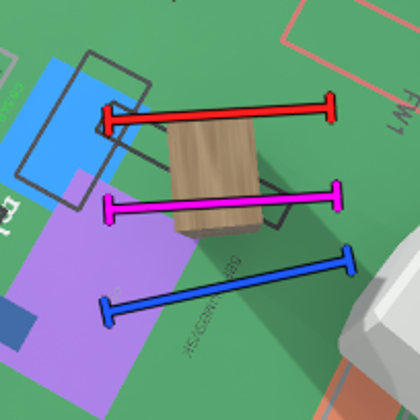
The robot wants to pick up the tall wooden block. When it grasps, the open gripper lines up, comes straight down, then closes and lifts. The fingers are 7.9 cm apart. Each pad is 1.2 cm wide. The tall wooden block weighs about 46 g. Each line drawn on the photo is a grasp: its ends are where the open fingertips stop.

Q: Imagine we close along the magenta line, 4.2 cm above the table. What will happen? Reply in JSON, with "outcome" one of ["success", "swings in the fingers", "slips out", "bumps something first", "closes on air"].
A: {"outcome": "success"}
